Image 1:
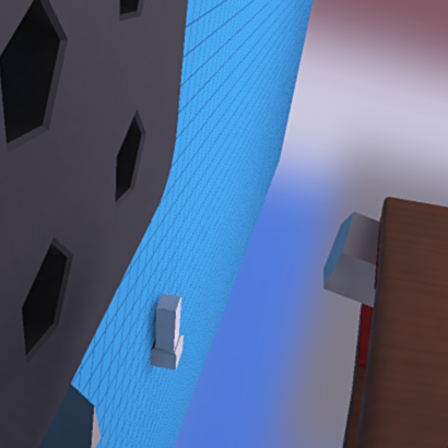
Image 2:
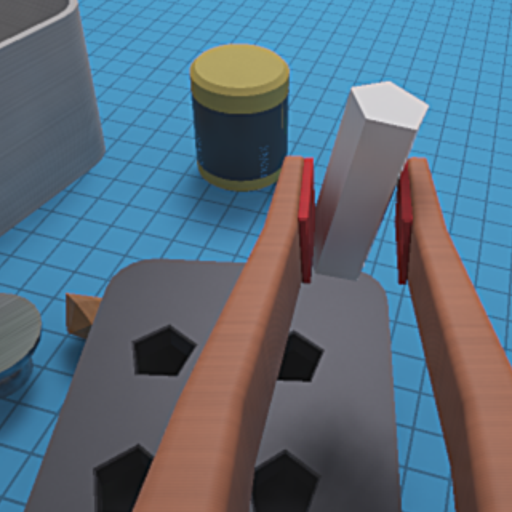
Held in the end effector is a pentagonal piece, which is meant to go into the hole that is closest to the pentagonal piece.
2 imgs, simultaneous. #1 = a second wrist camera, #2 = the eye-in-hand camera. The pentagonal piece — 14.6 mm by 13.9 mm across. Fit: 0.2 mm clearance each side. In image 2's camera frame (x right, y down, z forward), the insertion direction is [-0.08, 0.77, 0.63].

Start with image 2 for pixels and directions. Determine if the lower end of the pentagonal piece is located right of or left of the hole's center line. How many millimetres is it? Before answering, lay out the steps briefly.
Tip at (336,255), hole at (291,357)
Gap along the axis ≈ 36.2 mm
Pushed straight in, it lands at (327,357)
Its miss has a component of 35.2 px right
Scale that way ≈ 3.99 px/mm
Offset = 35.2 / 3.99 = 8.8 mm
So: Right, 8.8 mm
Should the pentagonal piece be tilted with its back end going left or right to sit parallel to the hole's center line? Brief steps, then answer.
Tip at (336,255)
30 mm back along its center line: (374,148)
If it were straight, that would be at (347,143)
The difference has a component of 27.4 px right
At about 5.32 px/mm, that's 27.4 / 5.32 = 5.2 mm
Its back end leans asin(5.2 / 30) = 10° that way, so its tip points left
So: Left
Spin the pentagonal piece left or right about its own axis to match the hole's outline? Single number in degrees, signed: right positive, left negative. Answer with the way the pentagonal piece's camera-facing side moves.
1
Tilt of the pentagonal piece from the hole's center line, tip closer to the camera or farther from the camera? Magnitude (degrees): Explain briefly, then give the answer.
If it were straight, the pentagonal piece would be seen about 45° from end-on
It's seen about 45° from end-on
Its back end leans 45 - 45 = 0°
So: 0°
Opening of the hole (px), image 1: (130,160)
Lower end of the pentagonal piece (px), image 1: (336,248)
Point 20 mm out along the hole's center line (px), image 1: (252,189)
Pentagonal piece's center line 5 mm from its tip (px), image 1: (362,258)
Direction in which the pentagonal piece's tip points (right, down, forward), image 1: [-0.90, -0.36, -0.25]
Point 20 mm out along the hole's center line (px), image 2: (294,304)
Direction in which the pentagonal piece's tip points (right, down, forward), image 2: [-0.25, 0.74, 0.63]
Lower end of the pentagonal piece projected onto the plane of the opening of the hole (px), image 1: (129,200)
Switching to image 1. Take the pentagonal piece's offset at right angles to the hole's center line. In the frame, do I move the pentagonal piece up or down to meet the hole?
up
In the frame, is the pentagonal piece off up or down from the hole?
down
